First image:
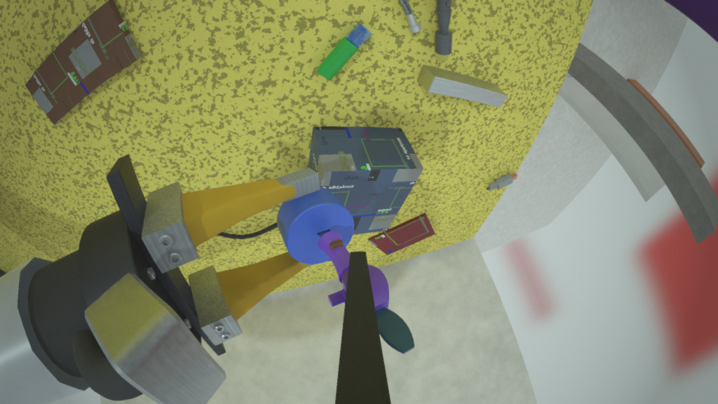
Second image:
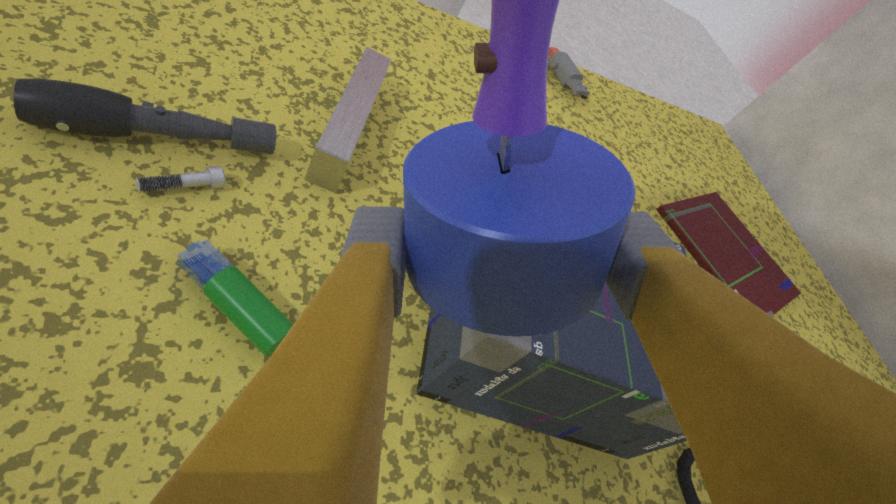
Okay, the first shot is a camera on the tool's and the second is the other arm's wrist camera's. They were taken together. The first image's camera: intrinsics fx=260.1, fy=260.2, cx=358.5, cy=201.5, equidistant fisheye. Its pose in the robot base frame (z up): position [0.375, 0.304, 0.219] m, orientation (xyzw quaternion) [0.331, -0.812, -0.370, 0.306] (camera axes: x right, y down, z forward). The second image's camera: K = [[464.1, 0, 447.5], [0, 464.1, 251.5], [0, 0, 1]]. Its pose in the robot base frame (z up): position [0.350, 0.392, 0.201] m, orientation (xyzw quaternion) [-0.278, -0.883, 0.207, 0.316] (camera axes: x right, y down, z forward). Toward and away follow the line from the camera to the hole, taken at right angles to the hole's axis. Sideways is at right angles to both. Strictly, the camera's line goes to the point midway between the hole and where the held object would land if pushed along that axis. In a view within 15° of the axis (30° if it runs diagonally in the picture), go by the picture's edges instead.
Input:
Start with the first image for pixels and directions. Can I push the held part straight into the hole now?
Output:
Yes. It's lined up and straight, so slide it straight in.
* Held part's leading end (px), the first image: (323, 232)
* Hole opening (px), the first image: (323, 232)
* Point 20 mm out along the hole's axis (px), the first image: (341, 258)
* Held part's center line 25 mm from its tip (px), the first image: (346, 265)
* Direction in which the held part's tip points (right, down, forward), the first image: [-0.47, -0.46, 0.76]
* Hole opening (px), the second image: (503, 163)
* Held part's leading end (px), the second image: (503, 162)
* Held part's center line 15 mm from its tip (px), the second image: (516, 64)
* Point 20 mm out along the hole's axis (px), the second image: (521, 25)
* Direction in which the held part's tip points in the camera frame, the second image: [-0.04, 0.76, 0.65]
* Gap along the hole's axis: 0.1 mm
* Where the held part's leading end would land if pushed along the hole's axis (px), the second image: (503, 163)
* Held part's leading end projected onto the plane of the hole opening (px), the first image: (323, 232)
